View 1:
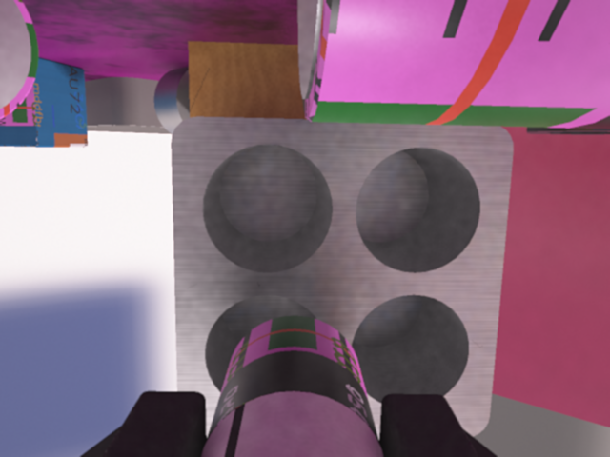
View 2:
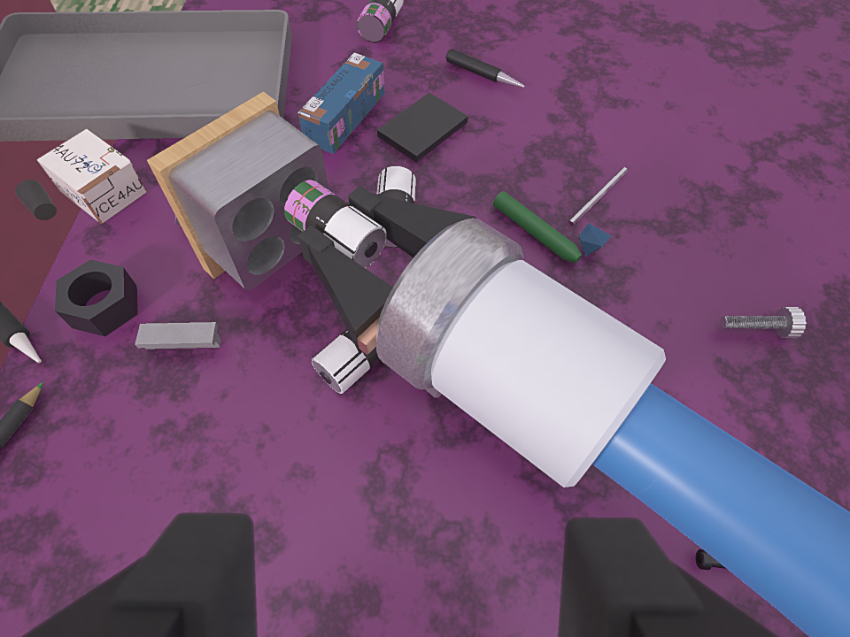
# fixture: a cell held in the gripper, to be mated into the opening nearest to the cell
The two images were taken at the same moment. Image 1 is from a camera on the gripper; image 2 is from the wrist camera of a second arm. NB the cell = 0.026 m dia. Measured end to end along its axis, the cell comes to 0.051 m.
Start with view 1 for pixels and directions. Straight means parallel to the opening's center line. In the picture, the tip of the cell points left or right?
right
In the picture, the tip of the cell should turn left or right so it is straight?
left
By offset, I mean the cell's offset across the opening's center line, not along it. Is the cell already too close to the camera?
No
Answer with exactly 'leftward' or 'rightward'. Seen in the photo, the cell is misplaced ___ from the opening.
rightward
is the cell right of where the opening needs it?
yes
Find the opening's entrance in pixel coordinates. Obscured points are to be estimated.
(267, 354)
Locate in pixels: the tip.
(294, 377)
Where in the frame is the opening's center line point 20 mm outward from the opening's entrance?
(266, 402)
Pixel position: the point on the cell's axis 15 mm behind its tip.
(293, 420)
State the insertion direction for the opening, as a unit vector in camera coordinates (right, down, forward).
[-0.07, -0.17, 0.98]
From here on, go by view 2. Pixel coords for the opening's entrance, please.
(299, 188)
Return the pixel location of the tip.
(302, 201)
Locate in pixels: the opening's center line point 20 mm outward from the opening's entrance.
(323, 207)
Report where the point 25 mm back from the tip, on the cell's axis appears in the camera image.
(335, 224)
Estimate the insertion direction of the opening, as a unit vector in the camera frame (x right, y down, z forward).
[-0.73, -0.60, 0.34]
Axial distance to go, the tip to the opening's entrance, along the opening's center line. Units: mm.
9.1 mm
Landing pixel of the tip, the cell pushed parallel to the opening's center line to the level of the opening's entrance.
(291, 192)
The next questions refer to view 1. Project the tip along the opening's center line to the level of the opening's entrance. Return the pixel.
(292, 357)
